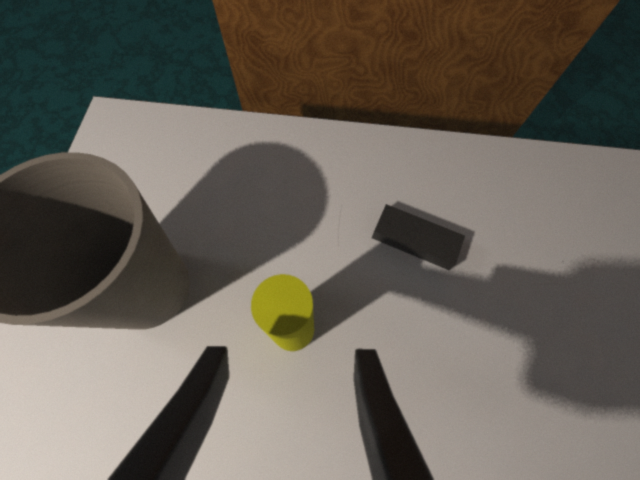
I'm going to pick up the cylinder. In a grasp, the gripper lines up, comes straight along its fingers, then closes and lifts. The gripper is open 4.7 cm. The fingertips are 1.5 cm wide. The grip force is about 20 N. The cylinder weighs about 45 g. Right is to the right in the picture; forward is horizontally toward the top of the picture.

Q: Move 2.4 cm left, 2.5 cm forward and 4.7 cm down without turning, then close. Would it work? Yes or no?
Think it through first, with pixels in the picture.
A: Open fingertips: (209, 317) and (298, 319)
Their height above the table: 5.3 cm
Way in: a finger hits the cylinder at (296, 332).
Answer: No

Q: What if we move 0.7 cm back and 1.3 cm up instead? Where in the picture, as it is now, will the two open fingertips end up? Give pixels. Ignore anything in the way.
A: (217, 382) and (358, 385)

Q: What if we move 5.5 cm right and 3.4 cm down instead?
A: (365, 367) and (466, 369)
